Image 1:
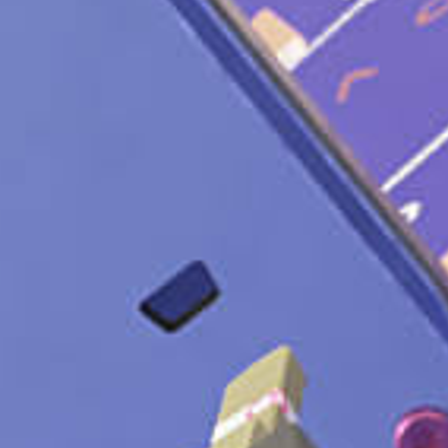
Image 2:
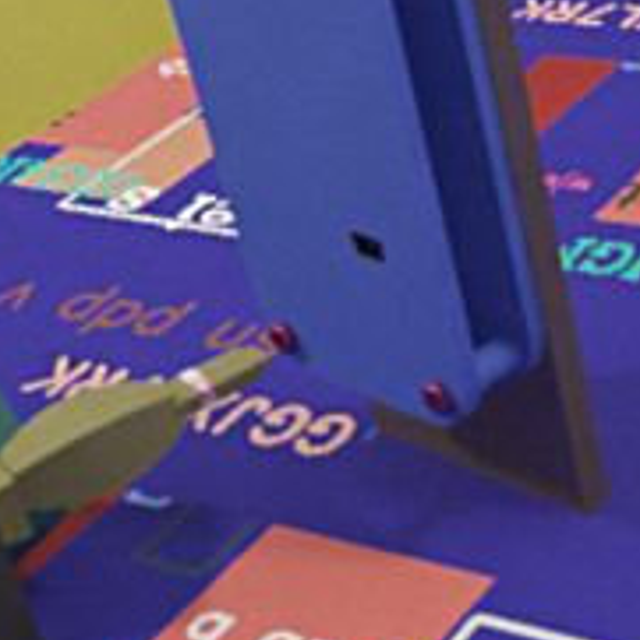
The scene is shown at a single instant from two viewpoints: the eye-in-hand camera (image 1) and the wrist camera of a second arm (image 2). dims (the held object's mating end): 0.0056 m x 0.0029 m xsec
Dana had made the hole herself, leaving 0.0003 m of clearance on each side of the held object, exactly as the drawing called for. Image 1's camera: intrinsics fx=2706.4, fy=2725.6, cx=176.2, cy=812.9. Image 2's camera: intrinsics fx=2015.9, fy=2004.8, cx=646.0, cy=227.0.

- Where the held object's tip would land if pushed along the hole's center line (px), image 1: (264, 237)
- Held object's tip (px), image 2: (264, 356)
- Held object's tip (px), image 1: (273, 363)
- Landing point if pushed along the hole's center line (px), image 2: (410, 263)
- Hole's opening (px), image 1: (182, 299)

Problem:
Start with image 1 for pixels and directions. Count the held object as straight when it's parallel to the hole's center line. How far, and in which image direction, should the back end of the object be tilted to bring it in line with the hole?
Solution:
8.6° to the right

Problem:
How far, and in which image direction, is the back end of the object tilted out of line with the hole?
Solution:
8.6° to the left
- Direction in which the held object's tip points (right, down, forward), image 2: [0.78, -0.41, 0.48]
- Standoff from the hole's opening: 24 mm
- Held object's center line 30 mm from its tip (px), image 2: (34, 472)

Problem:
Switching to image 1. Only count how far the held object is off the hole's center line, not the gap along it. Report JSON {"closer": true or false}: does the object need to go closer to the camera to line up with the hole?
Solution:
{"closer": false}

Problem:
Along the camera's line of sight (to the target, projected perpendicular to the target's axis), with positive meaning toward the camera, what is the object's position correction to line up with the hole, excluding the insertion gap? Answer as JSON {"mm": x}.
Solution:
{"mm": -5}
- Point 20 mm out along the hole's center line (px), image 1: (182, 404)
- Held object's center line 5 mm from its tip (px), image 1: (265, 400)

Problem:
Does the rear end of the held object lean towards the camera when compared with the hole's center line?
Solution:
No

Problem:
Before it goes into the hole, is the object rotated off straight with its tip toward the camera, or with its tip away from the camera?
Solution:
It's rotated with its tip toward the camera.
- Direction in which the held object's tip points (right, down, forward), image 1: [0.15, -0.63, 0.76]
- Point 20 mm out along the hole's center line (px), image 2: (250, 321)
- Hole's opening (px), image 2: (368, 248)
